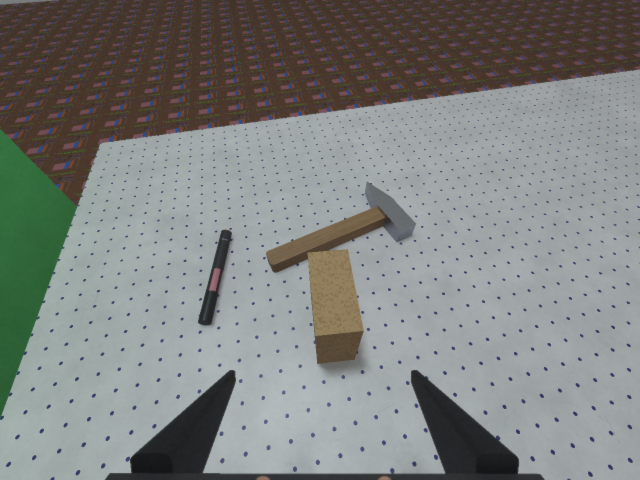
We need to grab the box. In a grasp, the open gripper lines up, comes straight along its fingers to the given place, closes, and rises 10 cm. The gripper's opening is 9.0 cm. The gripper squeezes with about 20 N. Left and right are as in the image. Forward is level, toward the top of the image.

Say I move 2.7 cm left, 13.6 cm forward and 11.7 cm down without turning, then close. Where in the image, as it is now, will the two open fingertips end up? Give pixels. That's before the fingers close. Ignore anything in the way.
(258, 267) and (338, 267)

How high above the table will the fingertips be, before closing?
7.4 cm

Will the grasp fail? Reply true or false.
true

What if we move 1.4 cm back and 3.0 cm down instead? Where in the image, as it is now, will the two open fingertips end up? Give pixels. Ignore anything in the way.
(244, 414) and (402, 414)

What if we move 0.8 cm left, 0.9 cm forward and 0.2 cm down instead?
(224, 360) and (391, 359)
